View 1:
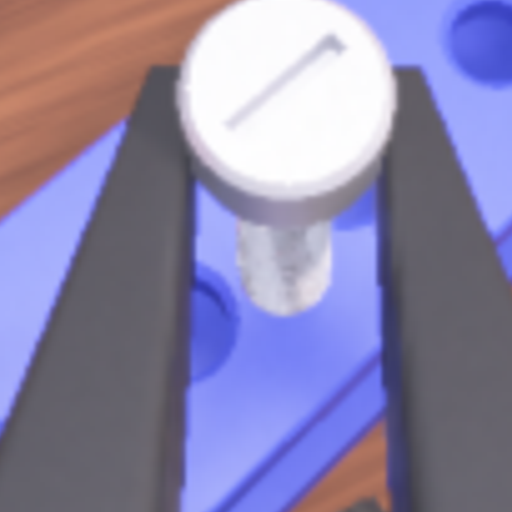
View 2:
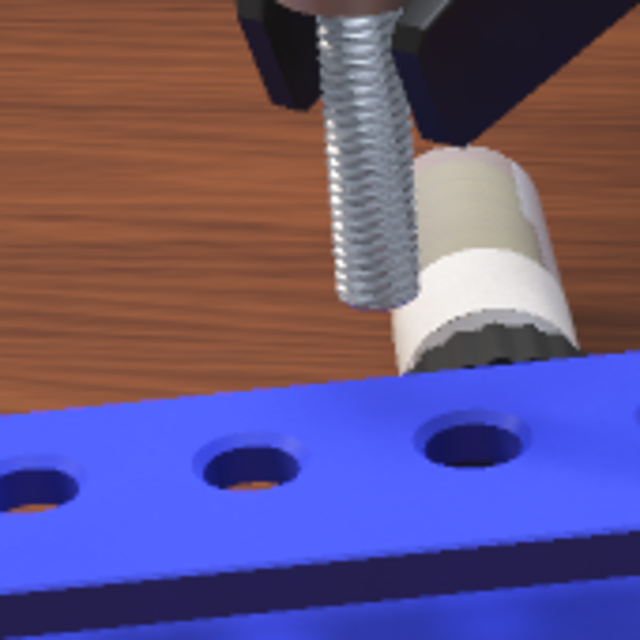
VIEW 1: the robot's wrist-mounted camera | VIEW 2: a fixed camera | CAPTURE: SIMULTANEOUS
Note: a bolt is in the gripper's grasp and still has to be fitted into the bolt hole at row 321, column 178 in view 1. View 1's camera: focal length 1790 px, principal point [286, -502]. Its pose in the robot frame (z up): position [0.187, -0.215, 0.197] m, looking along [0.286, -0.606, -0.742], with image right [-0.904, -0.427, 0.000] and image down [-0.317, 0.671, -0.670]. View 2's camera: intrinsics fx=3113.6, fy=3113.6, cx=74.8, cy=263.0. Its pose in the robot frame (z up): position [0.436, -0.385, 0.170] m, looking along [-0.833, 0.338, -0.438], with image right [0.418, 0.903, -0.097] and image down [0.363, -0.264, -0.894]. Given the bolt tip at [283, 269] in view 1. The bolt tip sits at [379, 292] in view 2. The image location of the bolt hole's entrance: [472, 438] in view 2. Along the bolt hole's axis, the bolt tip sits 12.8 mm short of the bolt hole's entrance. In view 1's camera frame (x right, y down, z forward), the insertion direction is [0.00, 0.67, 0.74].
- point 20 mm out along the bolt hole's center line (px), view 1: [168, 241]
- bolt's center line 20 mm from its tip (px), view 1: [284, 179]
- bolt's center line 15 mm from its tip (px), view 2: [369, 144]
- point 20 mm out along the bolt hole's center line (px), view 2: [463, 243]
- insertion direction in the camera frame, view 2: [0.10, 0.89, 0.44]
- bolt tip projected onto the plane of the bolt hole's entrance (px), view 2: [386, 414]
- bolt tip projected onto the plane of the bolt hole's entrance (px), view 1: [283, 319]
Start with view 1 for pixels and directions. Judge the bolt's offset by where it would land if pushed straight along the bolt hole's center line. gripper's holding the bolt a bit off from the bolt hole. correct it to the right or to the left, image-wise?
to the left
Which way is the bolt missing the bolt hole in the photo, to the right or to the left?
It's missing it to the right.
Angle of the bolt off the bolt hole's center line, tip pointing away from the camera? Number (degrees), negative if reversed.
0.0
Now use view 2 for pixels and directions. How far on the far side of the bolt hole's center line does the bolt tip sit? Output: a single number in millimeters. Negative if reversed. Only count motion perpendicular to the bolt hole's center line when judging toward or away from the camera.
5.4
